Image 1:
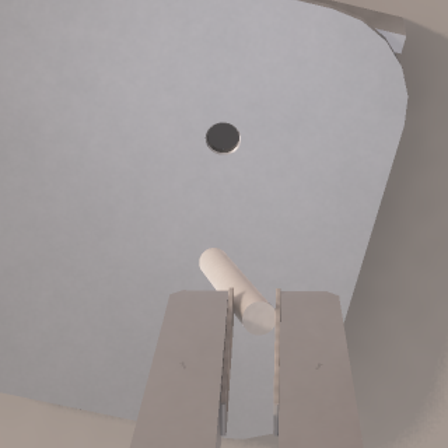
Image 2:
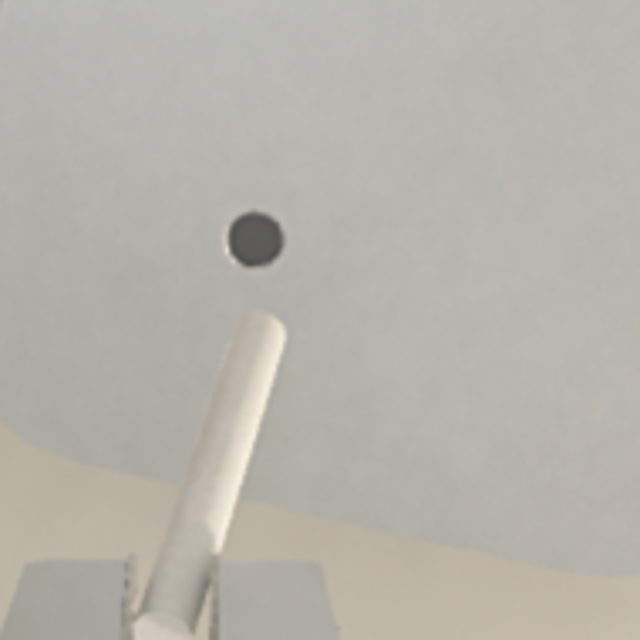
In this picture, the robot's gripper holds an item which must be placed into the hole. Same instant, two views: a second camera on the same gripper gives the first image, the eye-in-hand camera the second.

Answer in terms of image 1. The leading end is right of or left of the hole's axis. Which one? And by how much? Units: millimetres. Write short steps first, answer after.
Leading end at (213, 262), hole at (223, 138)
Gap along the axis ≈ 36.8 mm
Pushed straight in, it lands at (224, 153)
Its miss has a component of 2.2 px right
Scale that way ≈ 6.34 px/mm
Offset = 2.2 / 6.34 = 0.3 mm
Answer: 0.3 mm right
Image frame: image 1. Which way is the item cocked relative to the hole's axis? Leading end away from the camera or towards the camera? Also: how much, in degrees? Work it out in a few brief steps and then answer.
Leading end at (213, 262)
30 mm back along its center line: (250, 307)
If it were straight, that would be at (202, 378)
The difference has a component of 66.4 px towards the camera
At about 7.12 px/mm, that's 66.4 / 7.12 = 9.3 mm
Its back end leans asin(9.3 / 30) = 18° that way, so its leading end points away from the camera
Answer: 18° away
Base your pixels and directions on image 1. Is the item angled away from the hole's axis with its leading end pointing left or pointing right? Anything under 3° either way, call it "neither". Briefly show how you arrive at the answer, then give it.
Leading end at (213, 262)
30 mm back along its center line: (250, 307)
If it were straight, that would be at (202, 378)
The difference has a component of 40.5 px right
At about 8.27 px/mm, that's 40.5 / 8.27 = 4.9 mm
Its back end leans asin(4.9 / 30) = 9° that way, so its leading end points left
Answer: Left
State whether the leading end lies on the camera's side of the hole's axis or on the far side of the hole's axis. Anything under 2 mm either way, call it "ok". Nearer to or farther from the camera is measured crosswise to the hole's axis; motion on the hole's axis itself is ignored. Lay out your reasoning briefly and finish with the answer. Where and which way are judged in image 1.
Image 1: leading end at (213, 262), hole at (223, 138)
Image 2: leading end at (259, 333), hole at (254, 240)
Let g be the gap along the axis, d the offset away from image 1's camera, and s the offset to the right in image 1
s ≈ 0.3 mm
In image 1 it looks 17.1 mm out along the axis: 0.4 g + 0.92 d = 17.1
In image 2 it looks 7.2 mm out along the axis: 0.26 g - 0.95 d - 0.15 s = 7.2
Solving: g = 37.0 mm, d = 2.5 mm
Answer: Far side
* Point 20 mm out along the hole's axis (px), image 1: (217, 193)
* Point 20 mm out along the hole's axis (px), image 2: (257, 302)
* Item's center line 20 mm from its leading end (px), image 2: (209, 488)
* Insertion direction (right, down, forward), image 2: [0.00, -0.36, 0.93]
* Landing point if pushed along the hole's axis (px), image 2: (253, 214)
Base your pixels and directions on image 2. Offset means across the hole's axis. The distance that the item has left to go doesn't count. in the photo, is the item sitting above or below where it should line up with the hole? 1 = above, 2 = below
1
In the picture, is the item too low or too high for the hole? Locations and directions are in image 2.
It's too high in the picture.
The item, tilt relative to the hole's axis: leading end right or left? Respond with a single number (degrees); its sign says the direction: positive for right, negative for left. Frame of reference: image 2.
11
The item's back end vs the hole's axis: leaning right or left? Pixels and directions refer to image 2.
Left
